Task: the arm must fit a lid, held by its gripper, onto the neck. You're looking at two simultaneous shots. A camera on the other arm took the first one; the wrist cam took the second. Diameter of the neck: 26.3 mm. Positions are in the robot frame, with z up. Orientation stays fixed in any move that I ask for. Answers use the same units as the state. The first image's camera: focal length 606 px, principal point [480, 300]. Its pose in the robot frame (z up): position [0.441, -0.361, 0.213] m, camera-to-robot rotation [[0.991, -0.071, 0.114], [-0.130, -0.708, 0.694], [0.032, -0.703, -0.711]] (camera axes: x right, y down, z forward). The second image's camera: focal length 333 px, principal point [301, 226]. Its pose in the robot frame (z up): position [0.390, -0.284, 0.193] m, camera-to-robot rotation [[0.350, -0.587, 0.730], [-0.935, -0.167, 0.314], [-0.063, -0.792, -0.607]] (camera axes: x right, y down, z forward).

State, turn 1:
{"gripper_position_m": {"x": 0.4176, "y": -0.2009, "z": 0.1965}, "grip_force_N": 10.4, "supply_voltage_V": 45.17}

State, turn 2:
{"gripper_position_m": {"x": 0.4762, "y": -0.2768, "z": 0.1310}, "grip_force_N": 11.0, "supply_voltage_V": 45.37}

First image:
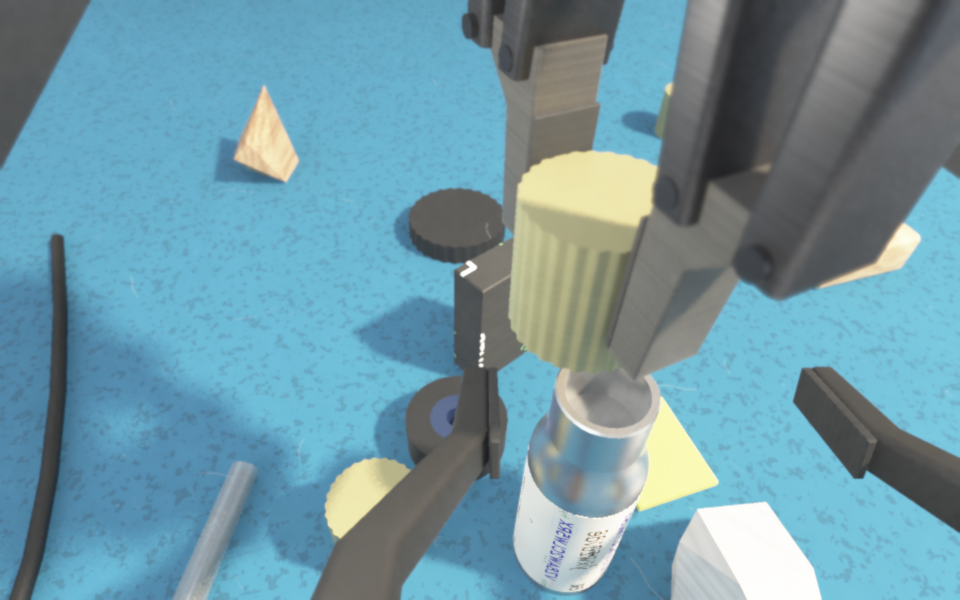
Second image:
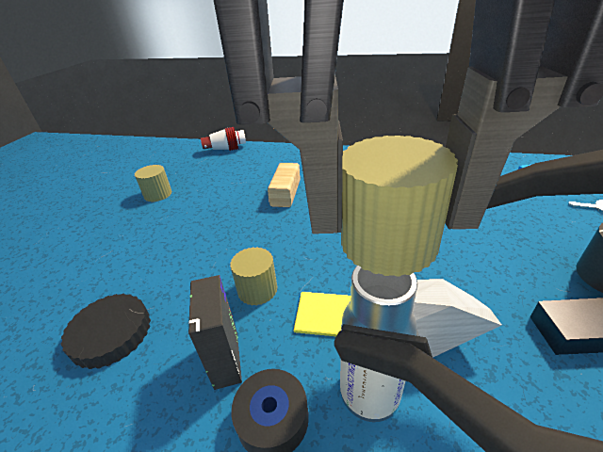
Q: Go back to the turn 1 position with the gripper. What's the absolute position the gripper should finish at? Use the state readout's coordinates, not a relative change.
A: {"x": 0.4176, "y": -0.2009, "z": 0.1965}

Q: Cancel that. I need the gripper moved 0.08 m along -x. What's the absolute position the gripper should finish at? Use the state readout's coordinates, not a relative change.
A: {"x": 0.3962, "y": -0.2768, "z": 0.1310}

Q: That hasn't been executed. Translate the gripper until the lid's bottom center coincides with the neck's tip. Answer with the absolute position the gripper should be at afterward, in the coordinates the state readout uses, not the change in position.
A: {"x": 0.4875, "y": -0.2761, "z": 0.1021}
